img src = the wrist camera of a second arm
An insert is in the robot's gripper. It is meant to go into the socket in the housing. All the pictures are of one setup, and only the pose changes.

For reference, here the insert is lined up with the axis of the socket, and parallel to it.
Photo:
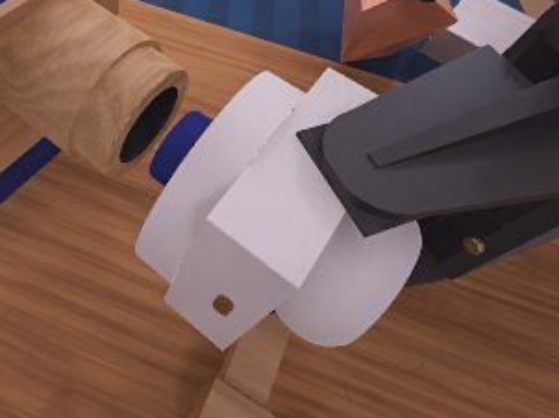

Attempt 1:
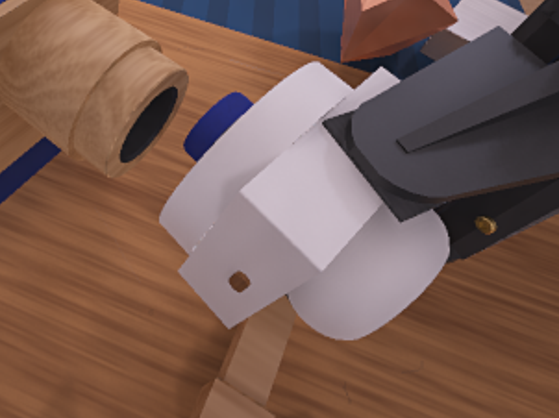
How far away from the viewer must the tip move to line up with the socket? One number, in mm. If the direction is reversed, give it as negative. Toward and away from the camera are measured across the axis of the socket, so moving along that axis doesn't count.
-3
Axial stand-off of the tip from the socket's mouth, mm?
12 mm

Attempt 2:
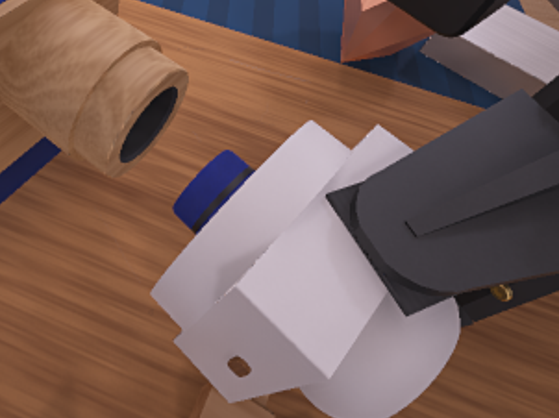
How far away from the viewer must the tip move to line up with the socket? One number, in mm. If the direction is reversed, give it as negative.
2
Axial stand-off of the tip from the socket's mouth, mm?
19 mm

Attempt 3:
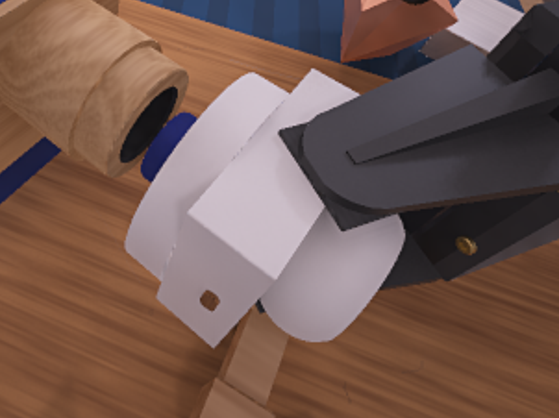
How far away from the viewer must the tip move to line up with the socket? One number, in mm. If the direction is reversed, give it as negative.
-3
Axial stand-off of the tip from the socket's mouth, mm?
5 mm

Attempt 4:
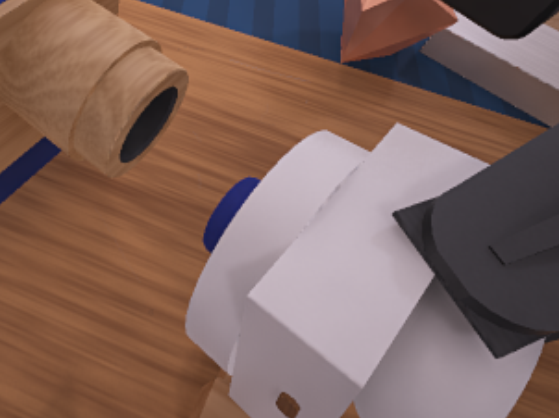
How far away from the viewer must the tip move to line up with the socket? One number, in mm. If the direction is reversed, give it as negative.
2
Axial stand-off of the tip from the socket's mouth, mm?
29 mm

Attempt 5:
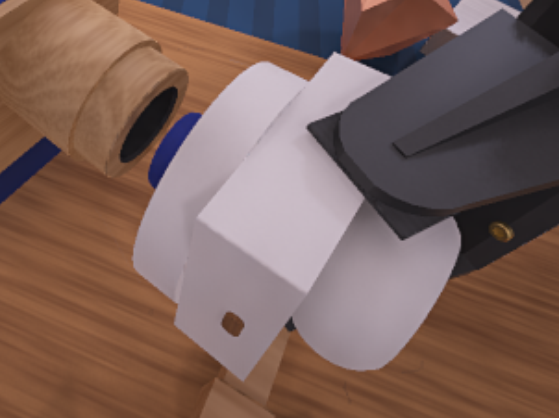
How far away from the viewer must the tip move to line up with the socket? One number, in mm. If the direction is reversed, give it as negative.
9
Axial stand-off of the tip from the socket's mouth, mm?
11 mm

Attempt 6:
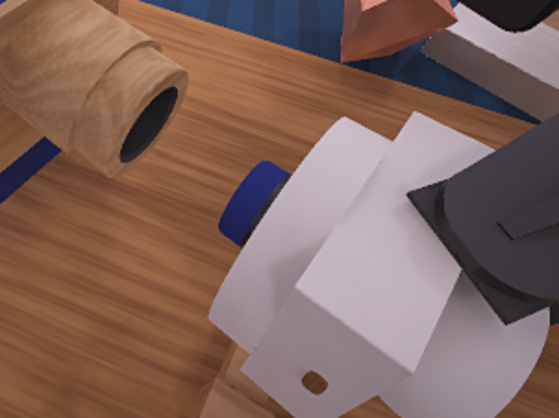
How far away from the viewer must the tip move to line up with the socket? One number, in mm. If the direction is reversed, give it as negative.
0
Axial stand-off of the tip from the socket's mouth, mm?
29 mm

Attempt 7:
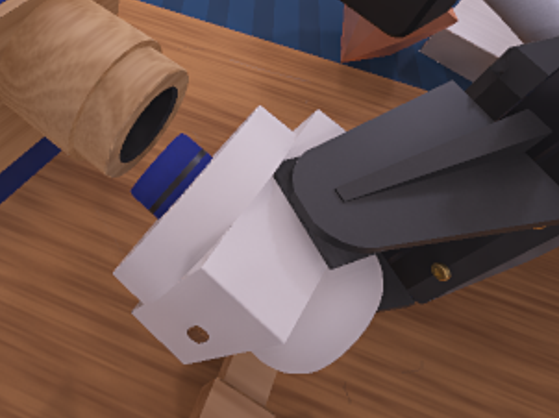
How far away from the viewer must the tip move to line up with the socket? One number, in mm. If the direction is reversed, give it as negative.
1
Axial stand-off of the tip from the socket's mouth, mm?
7 mm
